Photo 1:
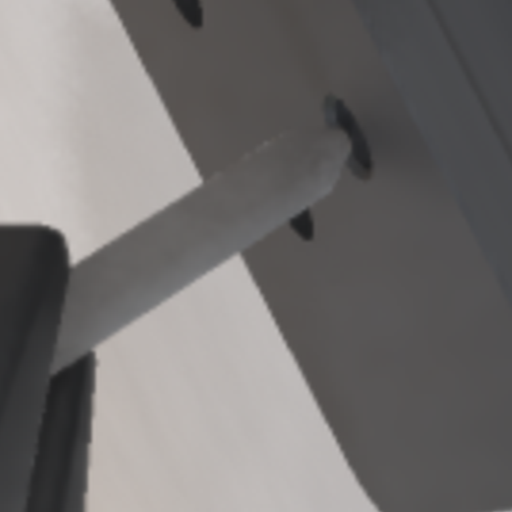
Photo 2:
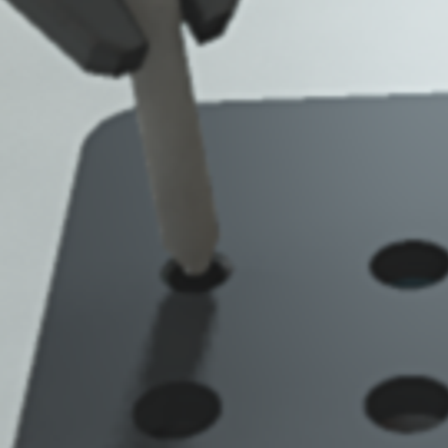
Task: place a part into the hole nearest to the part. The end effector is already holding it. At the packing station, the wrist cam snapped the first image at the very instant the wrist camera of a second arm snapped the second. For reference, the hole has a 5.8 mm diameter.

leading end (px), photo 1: (343, 138)
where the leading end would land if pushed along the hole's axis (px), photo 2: (197, 271)
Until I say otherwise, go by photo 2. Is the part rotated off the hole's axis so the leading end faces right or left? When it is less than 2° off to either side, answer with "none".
right
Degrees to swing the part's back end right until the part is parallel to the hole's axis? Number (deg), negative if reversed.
3
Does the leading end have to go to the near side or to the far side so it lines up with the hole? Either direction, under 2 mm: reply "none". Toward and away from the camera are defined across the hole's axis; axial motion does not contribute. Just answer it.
none
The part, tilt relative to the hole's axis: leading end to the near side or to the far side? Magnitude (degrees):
near side, 8°
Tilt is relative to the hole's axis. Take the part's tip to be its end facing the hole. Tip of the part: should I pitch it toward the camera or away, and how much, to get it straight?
Away, 8°
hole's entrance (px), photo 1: (347, 138)
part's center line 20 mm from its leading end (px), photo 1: (121, 281)
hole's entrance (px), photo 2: (196, 271)
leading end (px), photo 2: (196, 269)
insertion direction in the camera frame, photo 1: [0.83, -0.41, 0.37]
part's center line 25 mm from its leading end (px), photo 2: (151, 27)
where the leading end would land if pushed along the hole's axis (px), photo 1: (346, 137)
